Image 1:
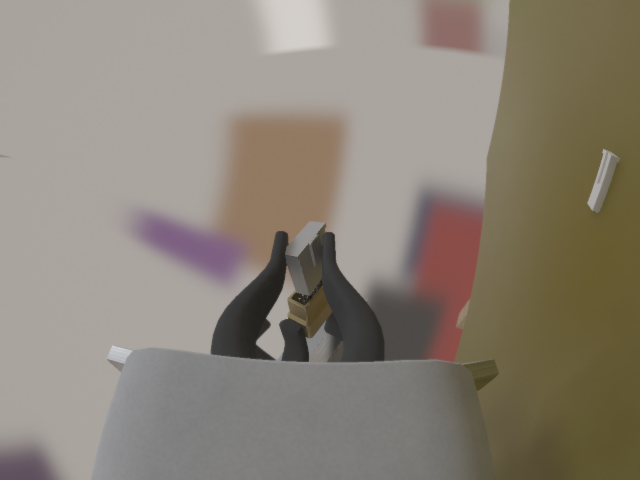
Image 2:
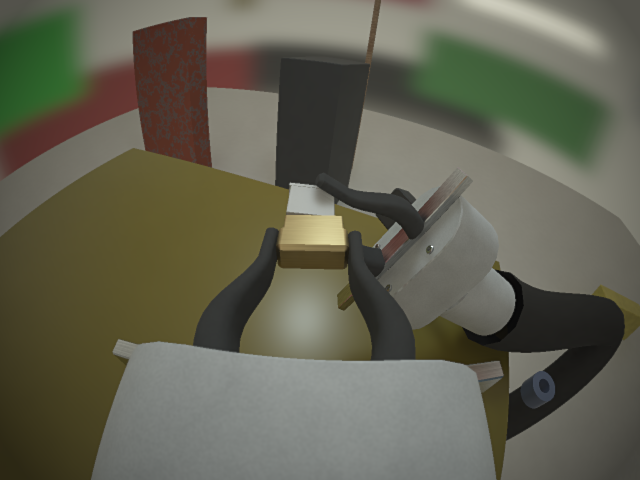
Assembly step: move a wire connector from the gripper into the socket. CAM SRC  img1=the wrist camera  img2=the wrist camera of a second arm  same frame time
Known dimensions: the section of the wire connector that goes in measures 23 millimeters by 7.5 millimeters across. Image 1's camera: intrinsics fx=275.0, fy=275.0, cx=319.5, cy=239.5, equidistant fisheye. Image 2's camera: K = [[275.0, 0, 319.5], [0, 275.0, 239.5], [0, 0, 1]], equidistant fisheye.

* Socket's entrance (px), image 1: (312,285)
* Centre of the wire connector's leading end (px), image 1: (314,277)
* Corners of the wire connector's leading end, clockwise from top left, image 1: (318,260), (332,263), (310,296), (295,292)
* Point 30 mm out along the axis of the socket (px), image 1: (306,233)
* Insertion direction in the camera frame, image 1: [0.06, 0.79, 0.61]
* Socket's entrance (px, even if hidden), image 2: (314,224)
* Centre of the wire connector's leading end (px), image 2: (309,220)
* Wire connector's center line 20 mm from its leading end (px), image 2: (311,193)
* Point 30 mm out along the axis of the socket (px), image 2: (315,191)
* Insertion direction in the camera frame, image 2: [-0.01, 0.65, -0.76]
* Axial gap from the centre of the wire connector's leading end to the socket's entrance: 3 mm
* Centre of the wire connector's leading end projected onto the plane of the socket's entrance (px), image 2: (309,224)
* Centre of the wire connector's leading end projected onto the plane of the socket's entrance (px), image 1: (315,282)
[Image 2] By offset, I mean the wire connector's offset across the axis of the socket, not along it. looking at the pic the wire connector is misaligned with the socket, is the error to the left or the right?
to the left
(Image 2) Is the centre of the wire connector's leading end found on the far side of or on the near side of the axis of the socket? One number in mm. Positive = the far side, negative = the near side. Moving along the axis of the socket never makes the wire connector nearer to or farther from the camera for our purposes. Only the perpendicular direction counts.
0
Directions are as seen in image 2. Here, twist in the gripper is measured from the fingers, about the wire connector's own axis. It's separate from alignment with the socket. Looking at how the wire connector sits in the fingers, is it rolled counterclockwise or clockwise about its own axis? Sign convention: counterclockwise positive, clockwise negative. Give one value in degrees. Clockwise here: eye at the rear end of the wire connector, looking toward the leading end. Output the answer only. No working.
-27
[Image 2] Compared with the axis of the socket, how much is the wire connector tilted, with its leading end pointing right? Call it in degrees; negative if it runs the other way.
-1
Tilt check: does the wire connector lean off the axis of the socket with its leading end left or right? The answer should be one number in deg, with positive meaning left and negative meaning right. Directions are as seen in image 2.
1
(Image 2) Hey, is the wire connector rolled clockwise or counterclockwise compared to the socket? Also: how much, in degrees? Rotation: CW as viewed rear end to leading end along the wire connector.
Counterclockwise, 6°
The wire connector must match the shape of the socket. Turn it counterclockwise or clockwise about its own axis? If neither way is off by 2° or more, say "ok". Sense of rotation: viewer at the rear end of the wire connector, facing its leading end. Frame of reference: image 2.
Clockwise
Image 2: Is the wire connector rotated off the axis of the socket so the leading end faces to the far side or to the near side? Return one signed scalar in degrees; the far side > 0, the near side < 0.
8
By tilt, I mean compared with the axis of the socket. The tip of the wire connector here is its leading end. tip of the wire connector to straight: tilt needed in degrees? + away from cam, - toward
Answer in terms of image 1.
+4°
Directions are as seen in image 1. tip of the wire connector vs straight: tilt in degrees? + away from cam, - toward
-4°
